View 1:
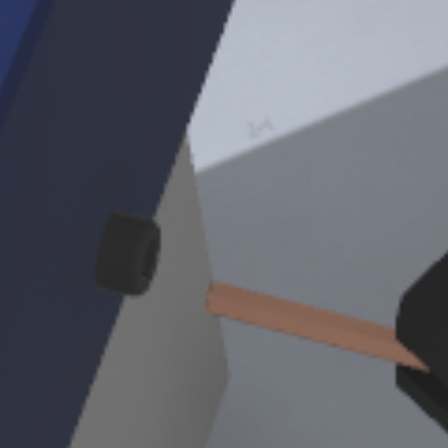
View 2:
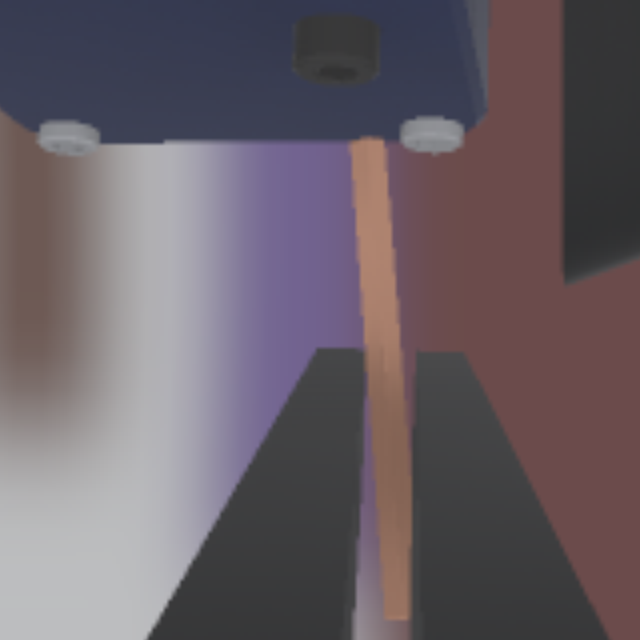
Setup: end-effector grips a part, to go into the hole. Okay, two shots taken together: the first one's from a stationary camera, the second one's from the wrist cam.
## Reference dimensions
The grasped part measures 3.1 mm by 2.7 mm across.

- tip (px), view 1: (208, 296)
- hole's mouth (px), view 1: (149, 259)
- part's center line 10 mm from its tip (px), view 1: (318, 325)
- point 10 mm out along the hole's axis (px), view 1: (259, 282)
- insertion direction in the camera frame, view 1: [-0.96, -0.19, 0.21]
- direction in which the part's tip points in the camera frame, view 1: [-0.96, -0.25, 0.12]
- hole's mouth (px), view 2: (335, 73)
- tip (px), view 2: (367, 142)
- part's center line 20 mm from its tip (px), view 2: (386, 391)
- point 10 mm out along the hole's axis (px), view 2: (330, 194)
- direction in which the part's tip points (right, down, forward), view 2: [-0.07, -0.97, 0.24]
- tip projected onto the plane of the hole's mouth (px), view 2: (369, 77)
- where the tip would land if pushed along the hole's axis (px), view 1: (149, 283)
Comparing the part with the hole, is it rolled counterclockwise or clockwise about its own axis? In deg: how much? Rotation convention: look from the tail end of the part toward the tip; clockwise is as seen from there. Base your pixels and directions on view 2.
Unclear from this view: probably between 29° clockwise and 2° counterclockwise. I'd look again from closer, or from another side.
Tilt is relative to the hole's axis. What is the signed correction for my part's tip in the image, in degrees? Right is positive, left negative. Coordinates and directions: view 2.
6°
